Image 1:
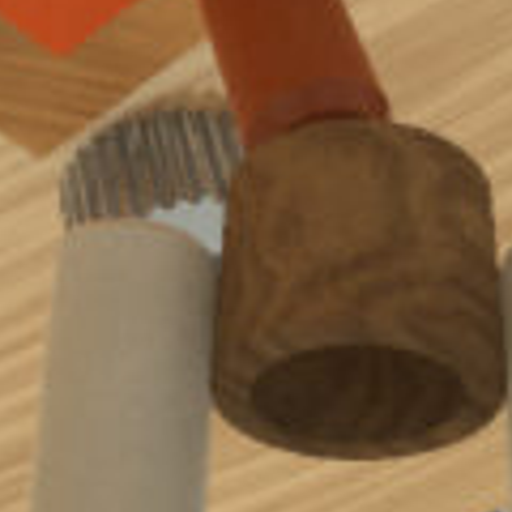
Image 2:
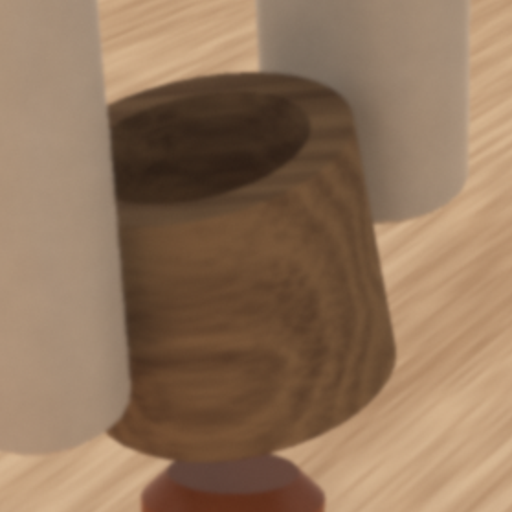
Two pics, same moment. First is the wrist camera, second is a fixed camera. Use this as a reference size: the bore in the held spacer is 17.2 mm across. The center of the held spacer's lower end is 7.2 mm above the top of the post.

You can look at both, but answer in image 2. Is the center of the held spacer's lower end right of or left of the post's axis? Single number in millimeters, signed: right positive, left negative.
+0.8
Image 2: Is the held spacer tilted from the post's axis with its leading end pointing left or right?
Right
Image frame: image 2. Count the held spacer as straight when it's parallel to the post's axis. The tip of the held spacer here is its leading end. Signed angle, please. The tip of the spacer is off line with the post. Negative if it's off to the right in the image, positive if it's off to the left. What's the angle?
-11.2°
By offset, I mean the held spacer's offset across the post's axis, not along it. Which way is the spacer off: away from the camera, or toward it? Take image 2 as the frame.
away
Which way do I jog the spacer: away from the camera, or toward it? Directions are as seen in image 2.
toward
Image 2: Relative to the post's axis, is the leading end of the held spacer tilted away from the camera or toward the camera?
Away
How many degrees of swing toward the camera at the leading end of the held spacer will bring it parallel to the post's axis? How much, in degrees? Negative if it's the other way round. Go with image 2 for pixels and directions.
+12.8
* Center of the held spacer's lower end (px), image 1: x=358, y=202
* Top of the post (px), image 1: x=324, y=148
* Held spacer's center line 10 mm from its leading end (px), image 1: x=358, y=296
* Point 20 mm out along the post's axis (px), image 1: x=391, y=320
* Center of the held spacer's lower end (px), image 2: x=244, y=378
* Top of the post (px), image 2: x=233, y=471
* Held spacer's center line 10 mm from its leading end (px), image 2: x=219, y=264
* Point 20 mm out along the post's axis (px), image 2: x=235, y=216
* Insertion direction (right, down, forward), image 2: [0.00, 0.93, 0.36]
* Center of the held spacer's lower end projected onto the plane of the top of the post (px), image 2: x=243, y=467
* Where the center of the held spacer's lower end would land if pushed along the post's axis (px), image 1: x=336, y=145
